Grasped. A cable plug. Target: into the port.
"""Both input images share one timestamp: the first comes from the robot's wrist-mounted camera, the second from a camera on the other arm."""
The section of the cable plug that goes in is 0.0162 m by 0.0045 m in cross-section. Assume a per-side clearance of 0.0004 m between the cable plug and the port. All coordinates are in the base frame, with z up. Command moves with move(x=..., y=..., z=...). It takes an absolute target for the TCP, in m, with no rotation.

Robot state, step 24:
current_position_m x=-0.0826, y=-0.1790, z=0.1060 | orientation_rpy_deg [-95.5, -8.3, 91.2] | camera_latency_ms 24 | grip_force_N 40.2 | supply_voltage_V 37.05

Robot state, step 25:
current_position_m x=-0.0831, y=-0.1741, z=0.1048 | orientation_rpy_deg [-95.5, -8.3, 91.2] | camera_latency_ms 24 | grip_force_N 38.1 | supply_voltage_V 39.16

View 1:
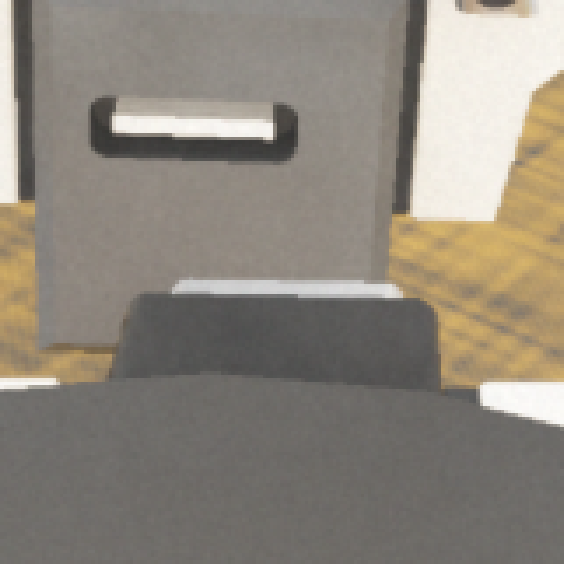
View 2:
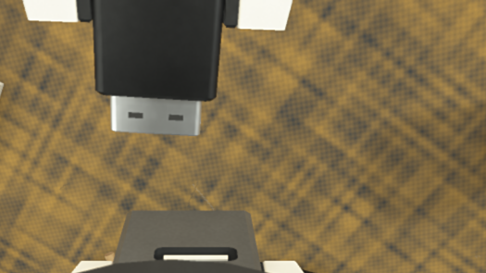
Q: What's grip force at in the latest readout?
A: 38.1 N
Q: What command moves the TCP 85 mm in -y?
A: move(x=-0.0831, y=-0.2591, z=0.1048)
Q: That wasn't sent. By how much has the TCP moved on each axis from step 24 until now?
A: x=-0.0005, y=0.0049, z=-0.0012
